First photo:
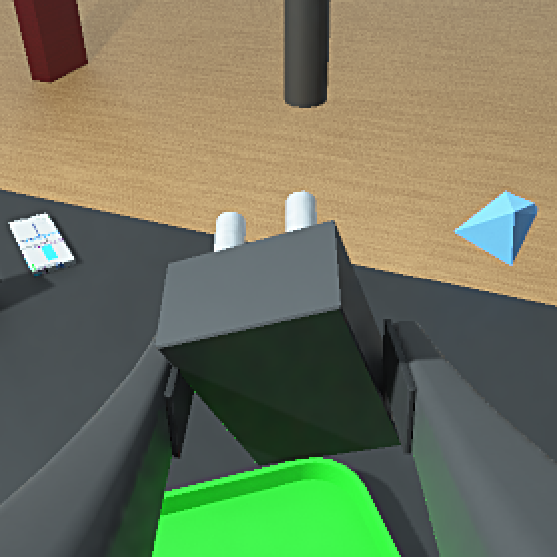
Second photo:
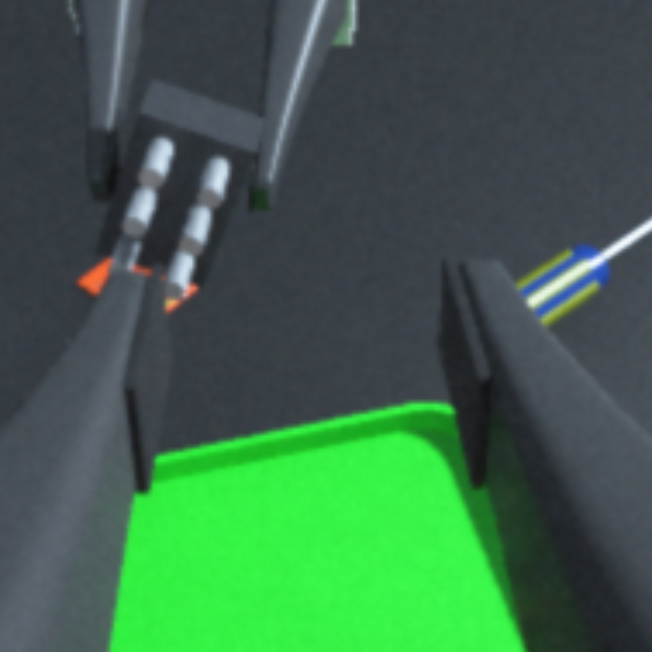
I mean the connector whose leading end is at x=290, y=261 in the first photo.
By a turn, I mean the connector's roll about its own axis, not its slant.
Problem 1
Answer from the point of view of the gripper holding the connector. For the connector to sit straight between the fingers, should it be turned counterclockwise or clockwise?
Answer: clockwise
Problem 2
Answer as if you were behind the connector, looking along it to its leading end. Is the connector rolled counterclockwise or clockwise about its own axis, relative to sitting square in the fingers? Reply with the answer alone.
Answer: counterclockwise
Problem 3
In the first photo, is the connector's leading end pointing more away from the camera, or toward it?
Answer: away
